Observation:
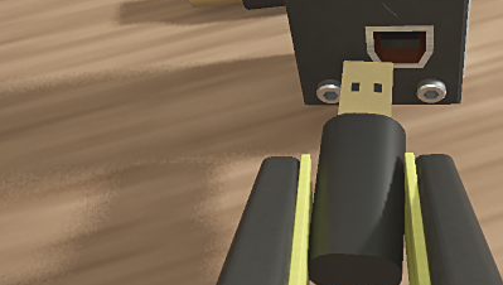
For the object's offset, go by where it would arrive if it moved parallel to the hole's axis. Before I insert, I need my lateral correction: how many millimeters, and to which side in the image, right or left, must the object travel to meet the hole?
5.1 mm, right
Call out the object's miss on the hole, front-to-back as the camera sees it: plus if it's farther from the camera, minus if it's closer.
+4.1 mm
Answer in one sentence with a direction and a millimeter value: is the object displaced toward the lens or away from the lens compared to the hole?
It is displaced 4.1 mm away from the lens.
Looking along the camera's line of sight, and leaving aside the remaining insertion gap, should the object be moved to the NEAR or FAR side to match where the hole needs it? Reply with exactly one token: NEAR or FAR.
NEAR
